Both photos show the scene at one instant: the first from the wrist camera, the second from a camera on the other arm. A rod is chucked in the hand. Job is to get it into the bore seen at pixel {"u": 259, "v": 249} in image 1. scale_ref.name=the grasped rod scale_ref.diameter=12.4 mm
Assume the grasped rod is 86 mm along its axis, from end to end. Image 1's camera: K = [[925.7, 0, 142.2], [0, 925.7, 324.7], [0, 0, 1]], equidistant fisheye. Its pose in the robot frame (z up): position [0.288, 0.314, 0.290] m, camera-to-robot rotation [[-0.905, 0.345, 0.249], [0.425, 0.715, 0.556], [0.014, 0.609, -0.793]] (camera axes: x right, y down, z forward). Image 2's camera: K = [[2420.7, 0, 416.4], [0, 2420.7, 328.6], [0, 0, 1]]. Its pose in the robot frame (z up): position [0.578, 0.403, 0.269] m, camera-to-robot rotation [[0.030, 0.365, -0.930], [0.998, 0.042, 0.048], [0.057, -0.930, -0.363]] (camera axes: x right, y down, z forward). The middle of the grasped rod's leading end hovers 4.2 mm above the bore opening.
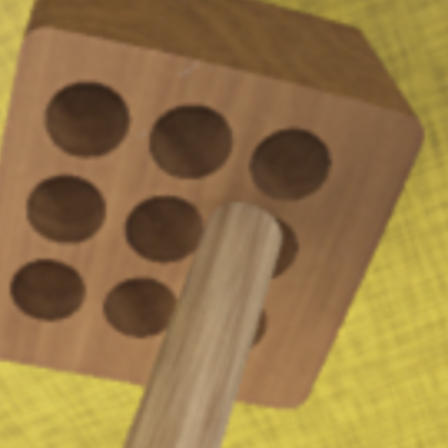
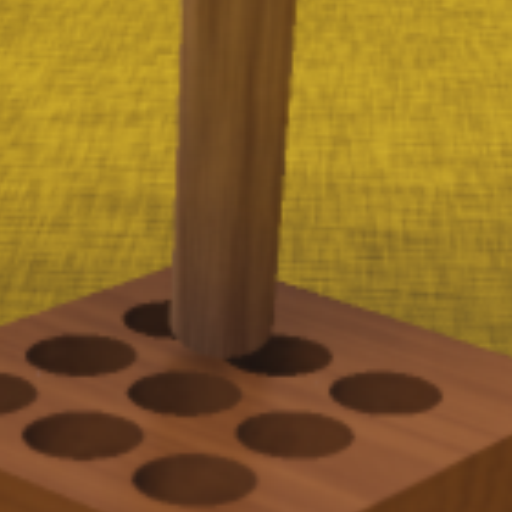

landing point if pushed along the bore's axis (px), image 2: x=220, y=354
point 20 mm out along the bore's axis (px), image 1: x=274, y=320
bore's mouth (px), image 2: x=277, y=355
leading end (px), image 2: x=221, y=322

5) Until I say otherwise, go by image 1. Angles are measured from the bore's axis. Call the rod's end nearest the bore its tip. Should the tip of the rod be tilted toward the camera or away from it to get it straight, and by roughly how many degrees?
Away from the camera, 6.0°

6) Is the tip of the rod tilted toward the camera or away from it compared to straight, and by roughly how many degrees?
Toward the camera, 6.0°

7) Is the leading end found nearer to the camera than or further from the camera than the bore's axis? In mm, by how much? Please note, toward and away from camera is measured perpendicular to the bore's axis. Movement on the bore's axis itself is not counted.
nearer, 6.6 mm

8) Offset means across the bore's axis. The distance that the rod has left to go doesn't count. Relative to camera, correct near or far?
Far
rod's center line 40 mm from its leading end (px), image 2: x=236, y=51
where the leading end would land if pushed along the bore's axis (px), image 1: x=241, y=219
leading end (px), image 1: x=243, y=232
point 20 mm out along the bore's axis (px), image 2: x=283, y=199
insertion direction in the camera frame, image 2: [-0.06, 0.93, 0.36]

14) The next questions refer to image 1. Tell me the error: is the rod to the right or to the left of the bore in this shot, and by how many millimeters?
To the left, 2.0 millimeters

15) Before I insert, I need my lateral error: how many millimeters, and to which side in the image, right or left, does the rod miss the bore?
2.0 mm, left

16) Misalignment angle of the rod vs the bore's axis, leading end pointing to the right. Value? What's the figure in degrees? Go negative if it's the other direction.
19.4

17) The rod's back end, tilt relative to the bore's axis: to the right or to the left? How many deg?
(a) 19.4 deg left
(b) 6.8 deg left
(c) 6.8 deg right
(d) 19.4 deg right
a
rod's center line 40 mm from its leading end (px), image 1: x=179, y=425
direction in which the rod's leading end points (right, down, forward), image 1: [0.29, -0.71, 0.64]
